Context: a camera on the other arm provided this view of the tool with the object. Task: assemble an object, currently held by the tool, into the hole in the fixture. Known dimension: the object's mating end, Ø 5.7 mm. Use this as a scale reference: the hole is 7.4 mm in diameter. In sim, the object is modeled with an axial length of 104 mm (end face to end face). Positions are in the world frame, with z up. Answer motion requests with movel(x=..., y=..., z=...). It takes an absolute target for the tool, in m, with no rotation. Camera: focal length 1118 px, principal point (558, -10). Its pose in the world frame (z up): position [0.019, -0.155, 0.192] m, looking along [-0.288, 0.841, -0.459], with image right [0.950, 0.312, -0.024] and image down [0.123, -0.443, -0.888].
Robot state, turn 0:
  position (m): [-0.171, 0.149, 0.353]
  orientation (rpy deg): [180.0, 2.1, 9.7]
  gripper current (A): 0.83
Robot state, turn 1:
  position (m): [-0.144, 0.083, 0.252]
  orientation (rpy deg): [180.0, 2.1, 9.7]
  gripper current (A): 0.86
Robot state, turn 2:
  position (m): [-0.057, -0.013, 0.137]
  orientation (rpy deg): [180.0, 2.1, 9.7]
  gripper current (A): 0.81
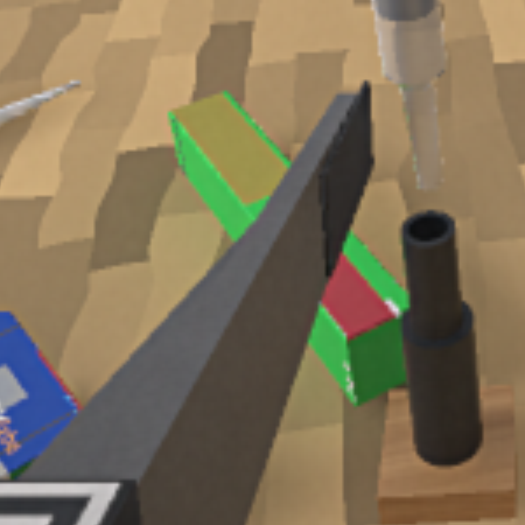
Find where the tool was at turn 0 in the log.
[-0.171, 0.149, 0.353]

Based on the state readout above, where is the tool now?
[-0.057, -0.013, 0.137]

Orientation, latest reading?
[180.0, 2.1, 9.7]

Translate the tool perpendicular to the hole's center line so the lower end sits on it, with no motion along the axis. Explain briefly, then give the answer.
Now at [-0.057, -0.013, 0.137]
Move by [-0.001, 0.000, 0.000]
x: -0.057 - 0.001 = -0.058
y: -0.013 + 0.000 = -0.013
z: 0.137 + 0.000 = 0.137
Answer: movel(x=-0.058, y=-0.013, z=0.137)
